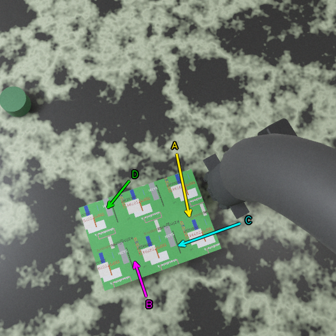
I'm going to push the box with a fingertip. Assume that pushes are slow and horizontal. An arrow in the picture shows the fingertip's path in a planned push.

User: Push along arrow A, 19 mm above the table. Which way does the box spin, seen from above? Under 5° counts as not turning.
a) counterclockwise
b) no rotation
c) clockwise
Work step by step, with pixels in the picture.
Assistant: The push goes from (176, 154) to (189, 215).
In the picture, it goes mostly down.
The center of mass is at (149, 228).
The push's line passes right of the center of mass.
Pushing down, right of the center of mass, turns it clockwise.
Answer: c
